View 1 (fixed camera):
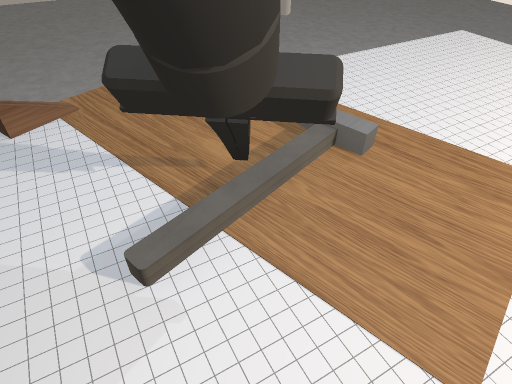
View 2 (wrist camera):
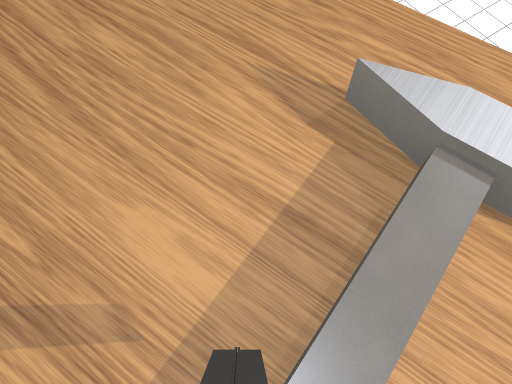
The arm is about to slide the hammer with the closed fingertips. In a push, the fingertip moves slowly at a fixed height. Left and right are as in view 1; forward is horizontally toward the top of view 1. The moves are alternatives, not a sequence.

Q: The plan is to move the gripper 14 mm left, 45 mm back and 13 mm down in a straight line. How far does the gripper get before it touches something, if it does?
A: About 15 mm

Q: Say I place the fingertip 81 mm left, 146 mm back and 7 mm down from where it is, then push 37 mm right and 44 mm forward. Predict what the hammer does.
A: It slides along with almost no turn.

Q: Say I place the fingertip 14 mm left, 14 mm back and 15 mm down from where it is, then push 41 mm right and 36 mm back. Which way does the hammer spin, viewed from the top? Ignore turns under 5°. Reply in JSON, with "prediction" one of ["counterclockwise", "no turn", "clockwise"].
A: {"prediction": "counterclockwise"}

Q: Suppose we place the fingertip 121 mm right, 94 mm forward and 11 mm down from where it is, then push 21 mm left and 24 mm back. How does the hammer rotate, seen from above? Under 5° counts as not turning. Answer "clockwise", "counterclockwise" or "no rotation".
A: no rotation

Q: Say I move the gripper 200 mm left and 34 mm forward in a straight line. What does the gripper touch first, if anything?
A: Nothing

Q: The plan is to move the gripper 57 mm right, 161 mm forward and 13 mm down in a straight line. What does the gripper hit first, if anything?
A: Nothing
